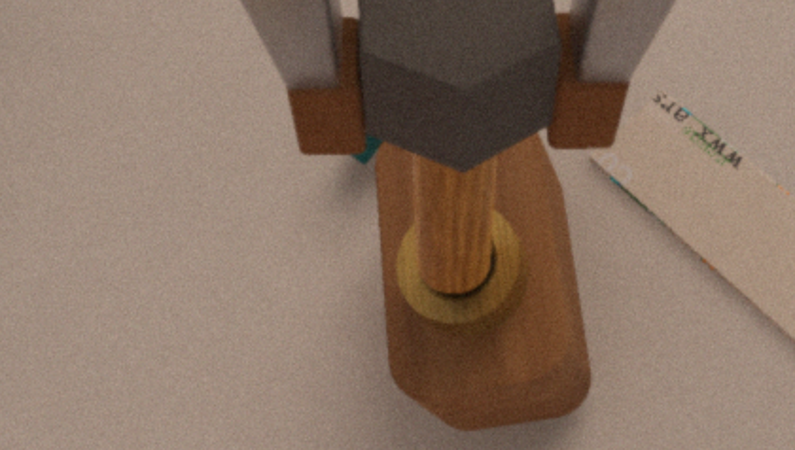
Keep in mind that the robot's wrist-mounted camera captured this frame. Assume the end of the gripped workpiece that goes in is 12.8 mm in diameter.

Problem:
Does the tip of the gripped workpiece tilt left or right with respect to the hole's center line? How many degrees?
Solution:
Left, 14.5 degrees

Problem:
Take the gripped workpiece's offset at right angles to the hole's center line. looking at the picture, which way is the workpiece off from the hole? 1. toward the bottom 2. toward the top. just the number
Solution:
1

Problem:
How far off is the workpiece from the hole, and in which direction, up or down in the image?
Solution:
1.0 mm down

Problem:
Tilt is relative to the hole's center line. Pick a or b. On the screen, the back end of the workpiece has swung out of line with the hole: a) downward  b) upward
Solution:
b
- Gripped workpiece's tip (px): (453, 260)
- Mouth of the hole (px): (457, 260)
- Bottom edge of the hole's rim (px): (457, 297)
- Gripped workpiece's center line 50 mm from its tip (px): (455, 76)
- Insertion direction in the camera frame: [0.25, 0.43, 0.87]
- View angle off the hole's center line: 23.3 degrees
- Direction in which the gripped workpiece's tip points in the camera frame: [0.00, 0.61, 0.79]
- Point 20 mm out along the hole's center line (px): (426, 221)
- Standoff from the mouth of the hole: 3.2 mm
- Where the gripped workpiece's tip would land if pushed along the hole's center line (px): (457, 266)
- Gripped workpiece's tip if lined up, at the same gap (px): (452, 255)
